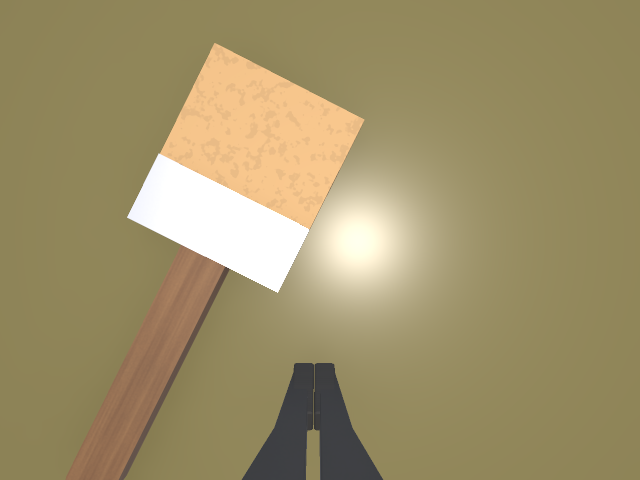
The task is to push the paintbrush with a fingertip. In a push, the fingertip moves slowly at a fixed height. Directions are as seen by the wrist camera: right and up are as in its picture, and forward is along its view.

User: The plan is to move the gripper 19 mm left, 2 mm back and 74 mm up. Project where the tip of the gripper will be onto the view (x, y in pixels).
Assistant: (264, 178)

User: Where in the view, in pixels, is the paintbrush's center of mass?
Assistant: (214, 241)

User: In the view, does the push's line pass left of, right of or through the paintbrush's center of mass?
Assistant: Right of it

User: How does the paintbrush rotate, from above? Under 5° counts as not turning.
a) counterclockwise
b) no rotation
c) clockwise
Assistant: a
